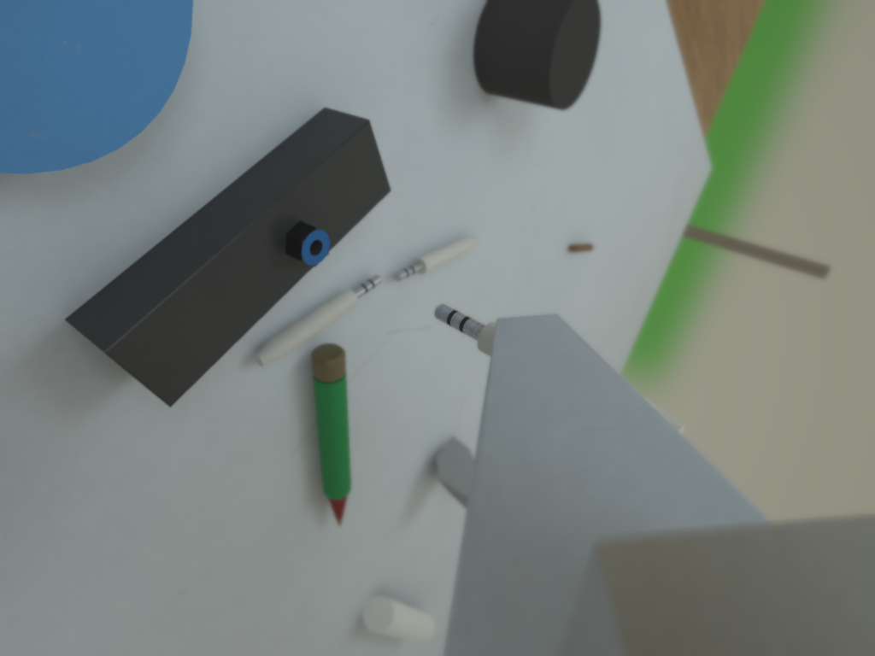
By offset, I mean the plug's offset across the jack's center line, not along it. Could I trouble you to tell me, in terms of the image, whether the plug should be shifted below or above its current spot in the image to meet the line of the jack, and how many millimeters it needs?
Above, 1 mm
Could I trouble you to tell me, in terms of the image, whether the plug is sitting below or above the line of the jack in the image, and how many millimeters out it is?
Below, 1 mm
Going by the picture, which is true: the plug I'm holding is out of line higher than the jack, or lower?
lower
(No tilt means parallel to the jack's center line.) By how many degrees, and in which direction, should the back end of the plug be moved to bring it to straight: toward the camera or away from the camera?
9°, away from the camera
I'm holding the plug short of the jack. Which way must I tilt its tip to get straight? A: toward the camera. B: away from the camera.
A
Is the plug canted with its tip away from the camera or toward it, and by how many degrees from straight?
Tip away from the camera, 9°
